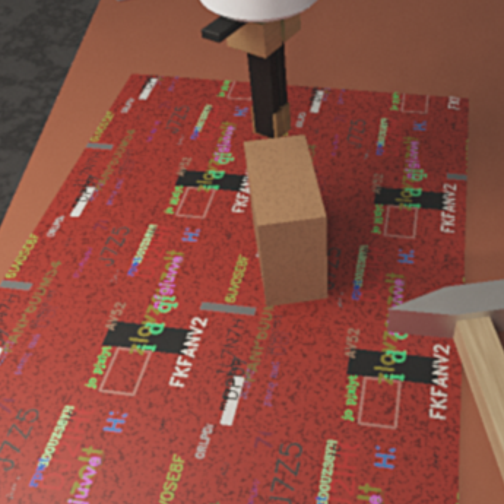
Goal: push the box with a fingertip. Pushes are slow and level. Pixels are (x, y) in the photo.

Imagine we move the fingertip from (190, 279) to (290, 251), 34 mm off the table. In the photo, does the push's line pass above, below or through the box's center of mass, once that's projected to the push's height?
Below it

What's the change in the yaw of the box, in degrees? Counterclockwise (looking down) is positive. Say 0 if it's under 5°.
32
